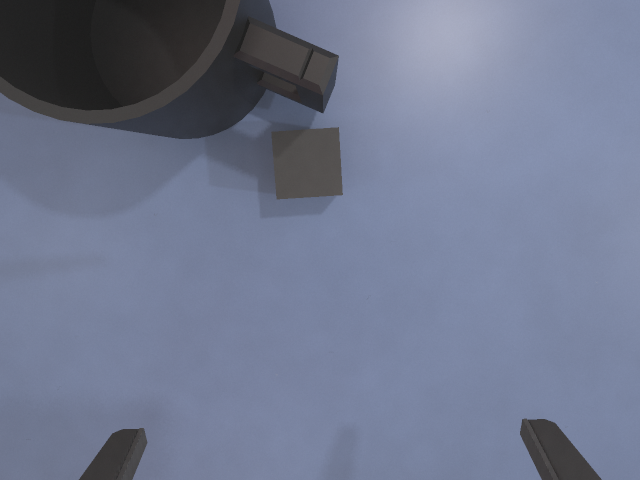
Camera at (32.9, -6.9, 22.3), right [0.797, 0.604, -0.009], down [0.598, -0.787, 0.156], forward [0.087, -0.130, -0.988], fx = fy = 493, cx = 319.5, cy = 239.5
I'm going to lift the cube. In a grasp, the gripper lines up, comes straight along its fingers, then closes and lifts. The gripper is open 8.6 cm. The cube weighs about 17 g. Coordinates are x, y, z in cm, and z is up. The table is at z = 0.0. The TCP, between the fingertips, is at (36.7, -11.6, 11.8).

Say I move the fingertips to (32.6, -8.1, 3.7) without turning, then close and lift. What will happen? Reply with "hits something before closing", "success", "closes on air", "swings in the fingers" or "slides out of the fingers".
closes on air

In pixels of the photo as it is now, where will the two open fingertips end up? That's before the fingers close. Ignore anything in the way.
(184, 188) and (412, 181)

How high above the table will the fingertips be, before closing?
3.7 cm

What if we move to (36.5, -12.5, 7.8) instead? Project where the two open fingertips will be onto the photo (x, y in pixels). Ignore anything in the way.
(169, 383) and (445, 376)

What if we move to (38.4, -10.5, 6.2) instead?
(262, 349) and (513, 342)

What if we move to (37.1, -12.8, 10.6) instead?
(149, 453) and (482, 446)
